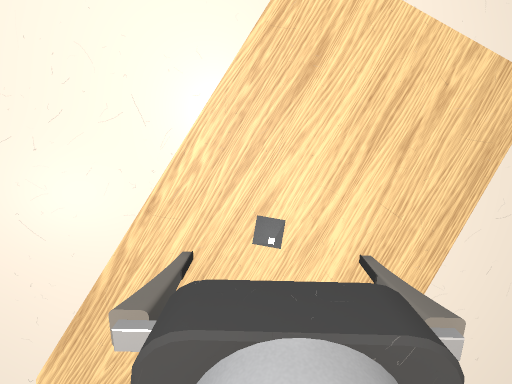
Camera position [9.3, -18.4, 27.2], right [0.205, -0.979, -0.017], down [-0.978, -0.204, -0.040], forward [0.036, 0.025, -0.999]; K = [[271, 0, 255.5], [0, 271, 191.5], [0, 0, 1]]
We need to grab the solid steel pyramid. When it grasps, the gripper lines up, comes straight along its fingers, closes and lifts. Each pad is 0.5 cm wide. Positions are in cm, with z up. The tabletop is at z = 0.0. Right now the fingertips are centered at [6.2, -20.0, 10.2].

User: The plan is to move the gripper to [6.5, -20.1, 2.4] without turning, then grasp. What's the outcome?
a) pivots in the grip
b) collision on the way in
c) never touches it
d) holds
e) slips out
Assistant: d

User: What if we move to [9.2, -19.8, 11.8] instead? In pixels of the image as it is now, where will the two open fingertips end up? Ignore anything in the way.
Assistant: [193, 207] and [376, 211]
